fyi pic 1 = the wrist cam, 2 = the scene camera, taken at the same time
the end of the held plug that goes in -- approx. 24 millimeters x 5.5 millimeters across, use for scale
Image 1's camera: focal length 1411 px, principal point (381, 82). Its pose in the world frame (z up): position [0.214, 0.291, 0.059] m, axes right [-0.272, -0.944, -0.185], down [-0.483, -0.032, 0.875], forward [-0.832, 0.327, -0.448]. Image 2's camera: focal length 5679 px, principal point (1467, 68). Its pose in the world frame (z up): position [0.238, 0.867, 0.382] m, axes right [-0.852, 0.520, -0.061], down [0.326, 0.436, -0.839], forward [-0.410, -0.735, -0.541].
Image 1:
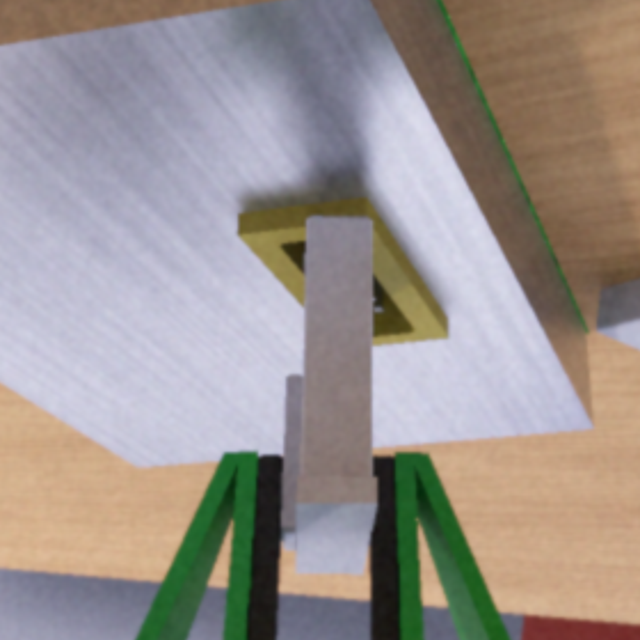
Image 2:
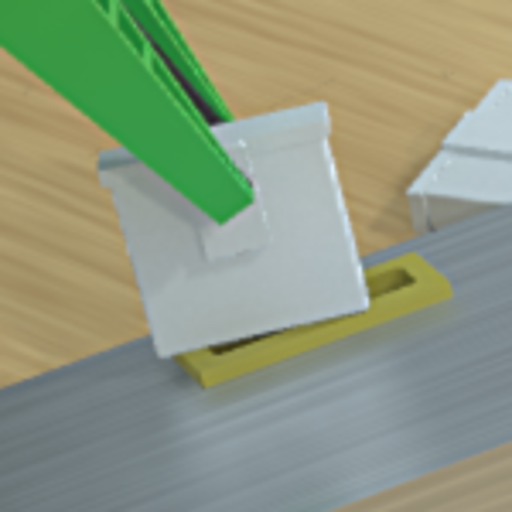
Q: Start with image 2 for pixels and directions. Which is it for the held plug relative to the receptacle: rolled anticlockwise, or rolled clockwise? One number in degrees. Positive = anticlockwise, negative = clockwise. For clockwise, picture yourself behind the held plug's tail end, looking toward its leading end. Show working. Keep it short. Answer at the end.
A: Across its leading end, its midline runs from (158, 350) to (368, 301)
Matched to the receptacle, that would run from (163, 362) to (362, 289)
So it's rolled about 19° clockwise
=> -19
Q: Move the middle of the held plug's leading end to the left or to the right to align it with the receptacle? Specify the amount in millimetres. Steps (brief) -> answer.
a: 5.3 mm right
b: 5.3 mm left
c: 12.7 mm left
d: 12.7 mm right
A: Leading end at (263, 325), receptacle at (308, 310)
Gap along the axis ≈ 0.1 mm
Pushed straight in, it lands at (263, 326)
Its miss has a component of 47.7 px to the left
Scale that way ≈ 9.0 px/mm
Offset = 47.7 / 9.0 = 5.3 mm
=> a
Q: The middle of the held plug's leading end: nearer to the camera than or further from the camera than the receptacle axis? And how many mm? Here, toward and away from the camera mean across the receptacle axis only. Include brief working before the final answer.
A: Image 2: leading end at (263, 325), receptacle at (308, 310)
Image 1: leading end at (336, 271), receptacle at (352, 291)
Let g be the gap along the axis, d the offset away from image 2's camera, and s the offset to the right in image 2
s ≈ -5.3 mm
In image 2 it looks -0.3 mm out along the axis: 0.92 g + 0.38 d = -0.3
In image 1 it looks -1.5 mm across the axis (right is positive): 1.0 d + 0.06 s = -1.5
Solving: g = 0.2 mm, d = -1.2 mm
=> nearer, 1.2 mm
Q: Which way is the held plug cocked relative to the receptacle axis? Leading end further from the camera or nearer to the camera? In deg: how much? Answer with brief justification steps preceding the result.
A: If it were straight, the held plug would be seen about 67° from end-on
It's seen about 67° from end-on
Its tail end leans 67 - 67 = 0°
=> 0 degrees
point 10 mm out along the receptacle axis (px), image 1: (351, 395)
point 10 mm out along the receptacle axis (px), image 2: (287, 231)
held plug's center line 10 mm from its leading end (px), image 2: (242, 246)
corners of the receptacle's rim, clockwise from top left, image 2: (198, 340), (400, 266), (419, 281), (215, 356)
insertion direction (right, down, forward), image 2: [0.16, 0.91, 0.39]
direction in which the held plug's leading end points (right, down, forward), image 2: [0.16, 0.91, 0.39]
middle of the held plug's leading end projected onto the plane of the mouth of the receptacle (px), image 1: (336, 269)
